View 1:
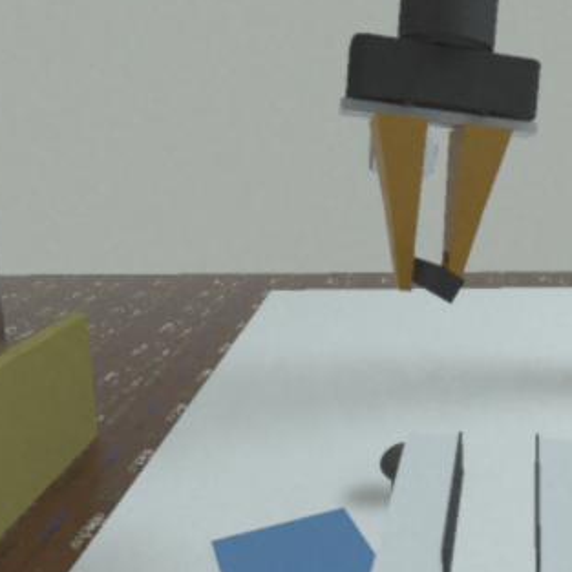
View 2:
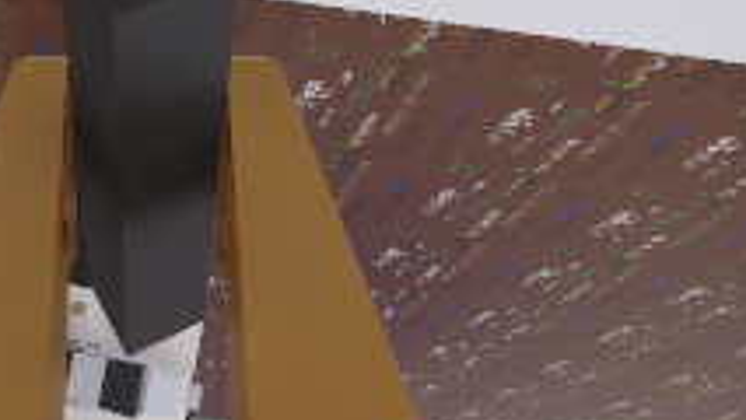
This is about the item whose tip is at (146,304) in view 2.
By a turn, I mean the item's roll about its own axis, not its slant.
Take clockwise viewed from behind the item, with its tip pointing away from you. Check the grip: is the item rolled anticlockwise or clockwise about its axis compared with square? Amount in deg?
anticlockwise, 27 deg

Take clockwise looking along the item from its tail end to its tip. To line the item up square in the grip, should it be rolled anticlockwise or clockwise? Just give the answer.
clockwise

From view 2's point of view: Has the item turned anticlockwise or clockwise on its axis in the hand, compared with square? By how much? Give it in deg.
anticlockwise, 27 deg

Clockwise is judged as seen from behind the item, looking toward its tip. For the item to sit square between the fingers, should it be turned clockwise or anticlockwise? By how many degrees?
clockwise, 27 deg
